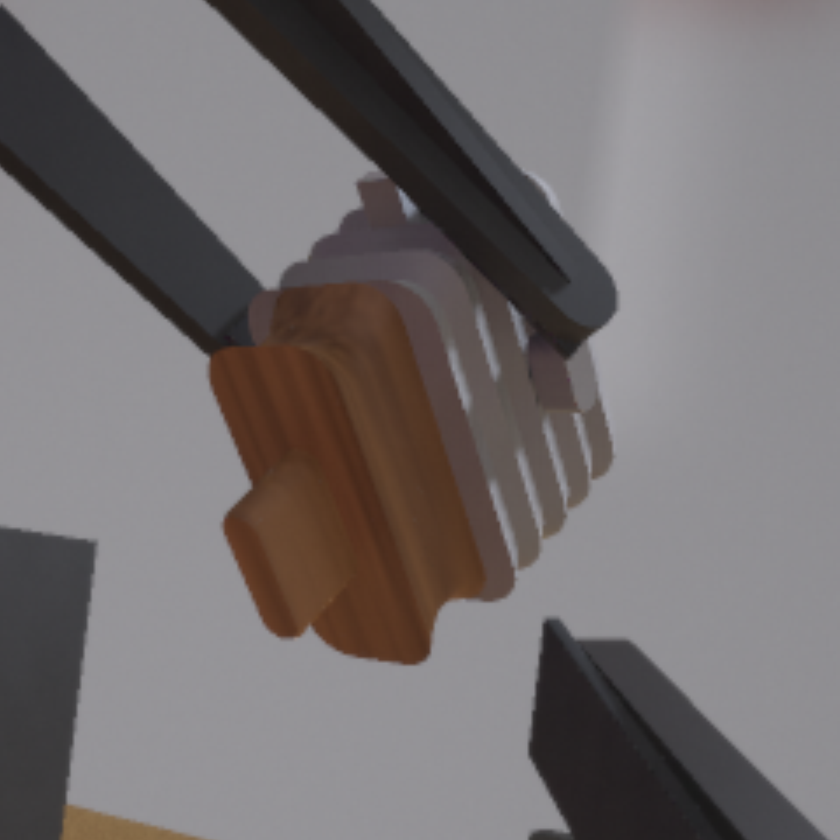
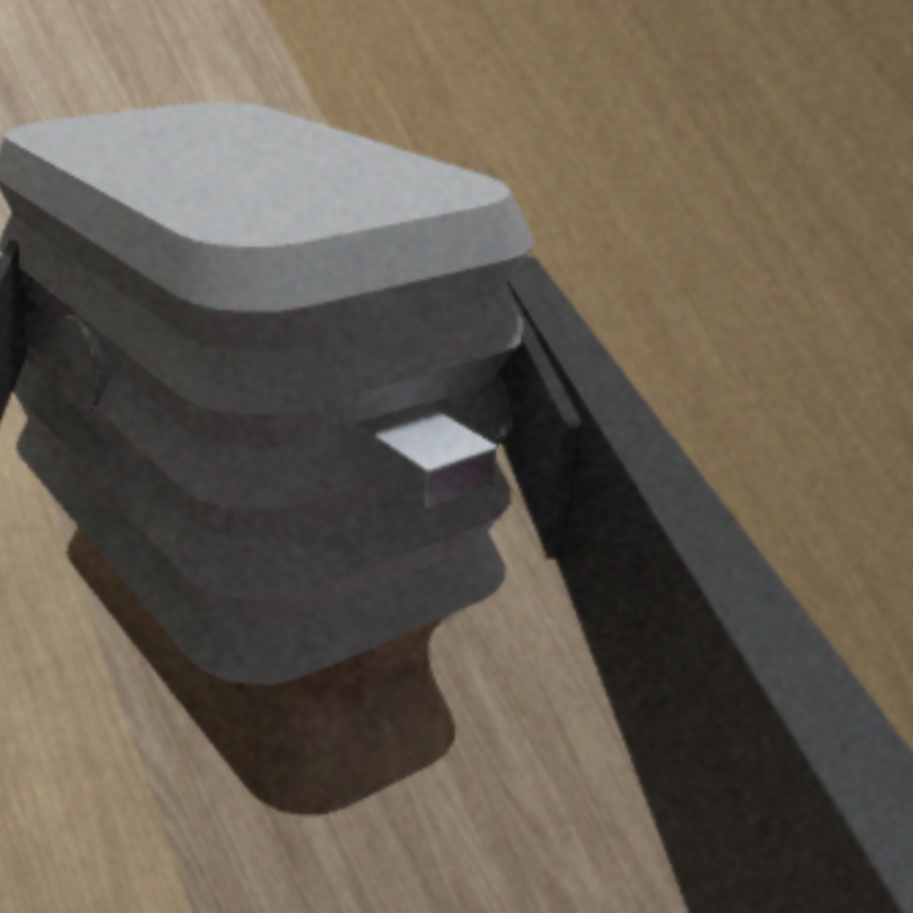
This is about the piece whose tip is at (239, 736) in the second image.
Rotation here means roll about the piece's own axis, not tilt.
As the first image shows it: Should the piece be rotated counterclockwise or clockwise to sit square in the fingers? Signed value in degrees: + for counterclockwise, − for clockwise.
31
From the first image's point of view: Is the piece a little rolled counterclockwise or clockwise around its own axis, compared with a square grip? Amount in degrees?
31 deg clockwise
